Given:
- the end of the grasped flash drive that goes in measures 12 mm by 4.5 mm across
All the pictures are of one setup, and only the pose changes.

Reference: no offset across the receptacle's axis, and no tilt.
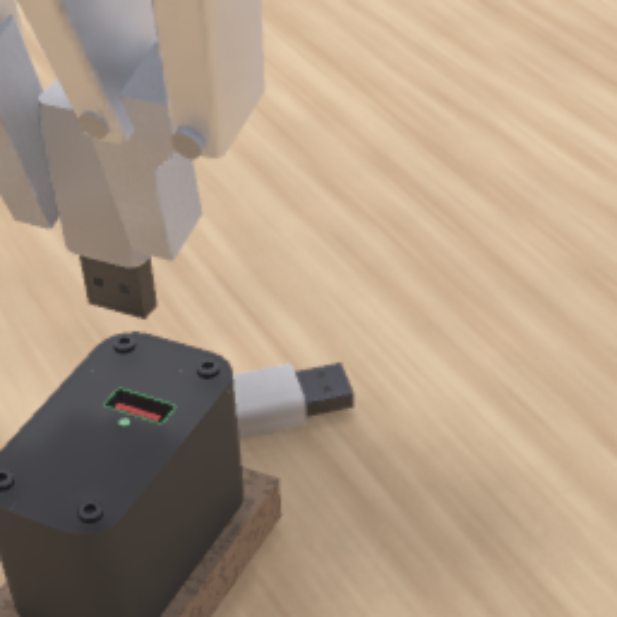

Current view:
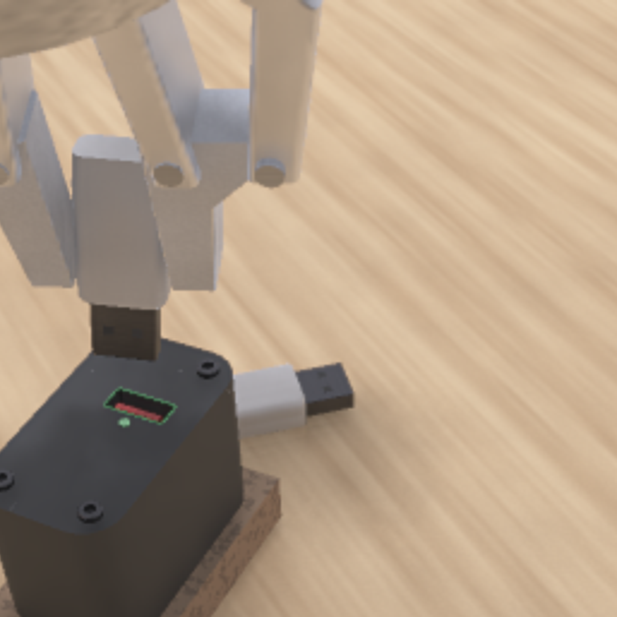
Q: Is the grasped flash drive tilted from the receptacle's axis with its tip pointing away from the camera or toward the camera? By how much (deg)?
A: Toward, 4.0°
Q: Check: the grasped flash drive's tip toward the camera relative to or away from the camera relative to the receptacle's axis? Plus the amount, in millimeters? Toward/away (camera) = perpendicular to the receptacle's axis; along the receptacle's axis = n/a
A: Away, 1.3 mm
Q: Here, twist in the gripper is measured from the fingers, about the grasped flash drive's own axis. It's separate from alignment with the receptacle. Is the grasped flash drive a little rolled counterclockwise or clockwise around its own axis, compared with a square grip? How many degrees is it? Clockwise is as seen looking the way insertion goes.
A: Counterclockwise, 0.3°
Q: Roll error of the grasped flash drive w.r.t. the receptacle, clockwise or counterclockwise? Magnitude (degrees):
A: Counterclockwise, 20.0°
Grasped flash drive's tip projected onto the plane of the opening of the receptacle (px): (135, 402)

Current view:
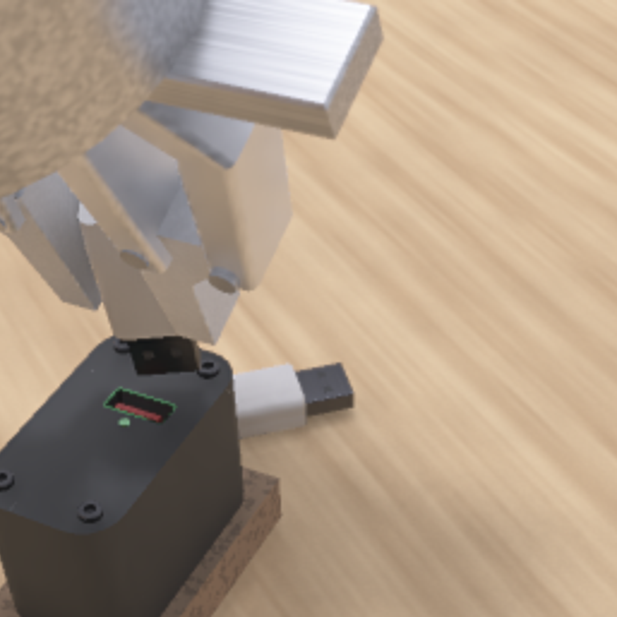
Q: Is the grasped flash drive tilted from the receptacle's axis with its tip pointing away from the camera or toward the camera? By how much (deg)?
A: Away, 7.8°
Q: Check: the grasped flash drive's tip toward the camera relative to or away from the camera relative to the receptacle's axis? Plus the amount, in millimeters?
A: Away, 2.9 mm
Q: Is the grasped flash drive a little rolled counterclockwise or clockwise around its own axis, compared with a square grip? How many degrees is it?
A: Counterclockwise, 26.4°
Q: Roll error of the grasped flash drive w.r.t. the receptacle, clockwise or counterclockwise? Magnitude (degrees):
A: Counterclockwise, 26.4°
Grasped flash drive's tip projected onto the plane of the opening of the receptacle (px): (172, 390)

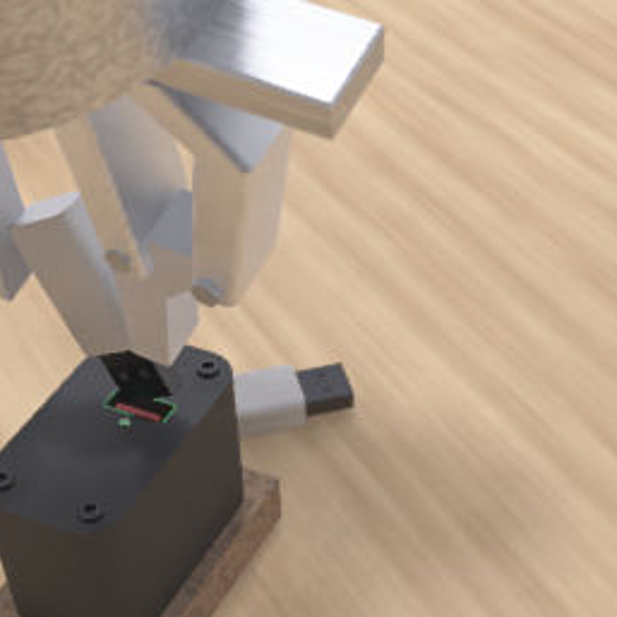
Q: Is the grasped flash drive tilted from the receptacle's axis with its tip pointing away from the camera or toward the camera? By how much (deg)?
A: Toward, 15.1°
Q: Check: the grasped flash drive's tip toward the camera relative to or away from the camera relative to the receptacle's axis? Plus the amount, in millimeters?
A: Toward, 2.7 mm
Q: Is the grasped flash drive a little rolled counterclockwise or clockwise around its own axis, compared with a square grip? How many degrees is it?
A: Counterclockwise, 0.4°
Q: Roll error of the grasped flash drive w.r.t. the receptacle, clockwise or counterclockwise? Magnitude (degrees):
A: 0.0°
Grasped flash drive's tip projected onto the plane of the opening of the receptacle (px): (158, 412)

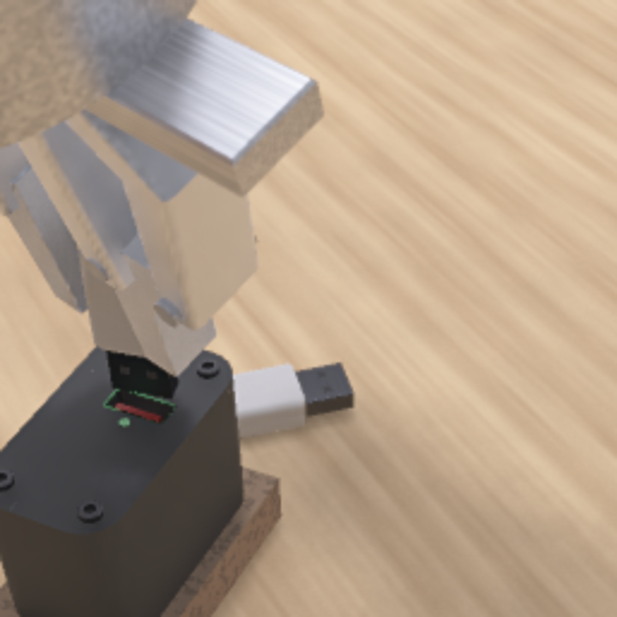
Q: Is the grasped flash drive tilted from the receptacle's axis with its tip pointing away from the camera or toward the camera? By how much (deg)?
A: Away, 5.2°
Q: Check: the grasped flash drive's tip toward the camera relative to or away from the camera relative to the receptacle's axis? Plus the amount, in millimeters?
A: Away, 1.8 mm
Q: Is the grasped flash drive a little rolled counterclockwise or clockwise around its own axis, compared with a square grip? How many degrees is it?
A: Counterclockwise, 27.1°
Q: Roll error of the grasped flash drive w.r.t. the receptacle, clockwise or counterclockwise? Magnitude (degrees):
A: Counterclockwise, 11.4°
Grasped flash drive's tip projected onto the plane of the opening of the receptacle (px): (147, 398)

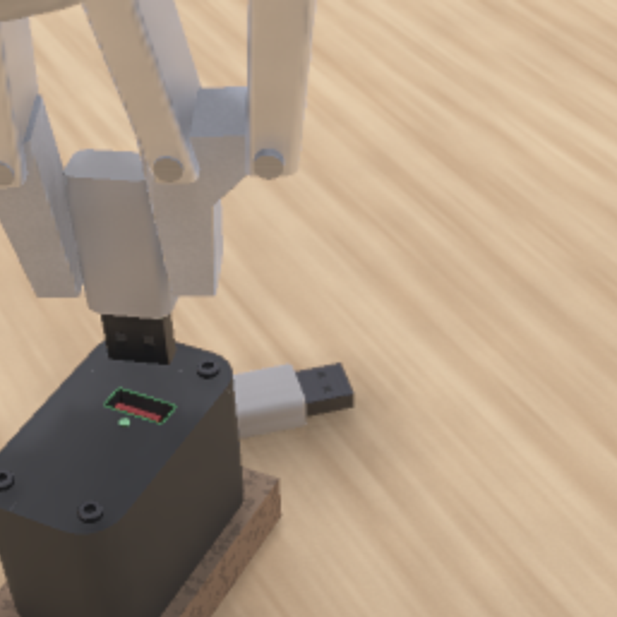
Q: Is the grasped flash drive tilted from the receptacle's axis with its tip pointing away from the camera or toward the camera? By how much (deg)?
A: 0.0°
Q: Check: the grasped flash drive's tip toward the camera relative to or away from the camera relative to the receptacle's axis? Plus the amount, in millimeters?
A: Away, 1.8 mm
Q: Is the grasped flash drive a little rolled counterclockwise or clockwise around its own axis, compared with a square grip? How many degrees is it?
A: Clockwise, 6.9°
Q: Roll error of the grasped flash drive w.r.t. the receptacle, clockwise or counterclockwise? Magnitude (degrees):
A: Counterclockwise, 14.5°
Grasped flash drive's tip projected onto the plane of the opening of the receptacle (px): (149, 397)

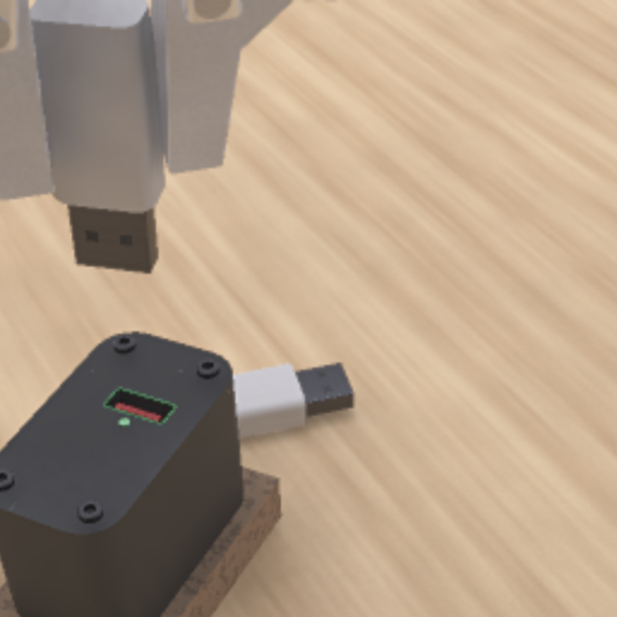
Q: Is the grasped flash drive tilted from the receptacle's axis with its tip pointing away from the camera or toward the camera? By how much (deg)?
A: Away, 1.5°
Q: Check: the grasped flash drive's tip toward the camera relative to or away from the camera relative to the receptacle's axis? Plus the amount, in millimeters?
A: Toward, 20.5 mm
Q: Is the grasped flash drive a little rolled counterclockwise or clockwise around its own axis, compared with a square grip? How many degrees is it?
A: Clockwise, 26.7°
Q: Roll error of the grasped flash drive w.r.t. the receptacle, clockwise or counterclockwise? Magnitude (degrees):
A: Counterclockwise, 14.7°
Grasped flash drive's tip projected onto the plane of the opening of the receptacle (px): (154, 479)

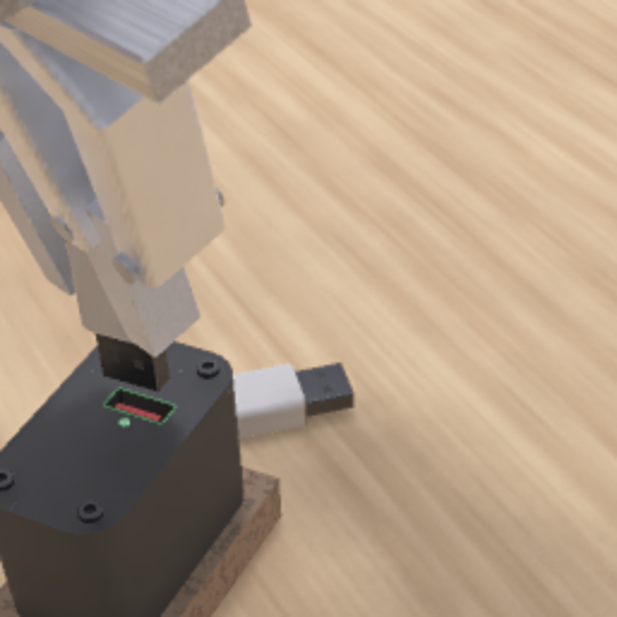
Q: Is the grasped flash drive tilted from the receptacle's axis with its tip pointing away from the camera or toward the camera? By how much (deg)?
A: 0.0°
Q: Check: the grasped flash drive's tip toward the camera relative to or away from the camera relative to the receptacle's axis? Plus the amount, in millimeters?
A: Toward, 1.6 mm
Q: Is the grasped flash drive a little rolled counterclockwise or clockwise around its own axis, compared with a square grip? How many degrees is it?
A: Counterclockwise, 21.8°
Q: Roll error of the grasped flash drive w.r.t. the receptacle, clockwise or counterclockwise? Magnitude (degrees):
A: Counterclockwise, 1.0°
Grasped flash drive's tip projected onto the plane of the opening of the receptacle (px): (142, 410)
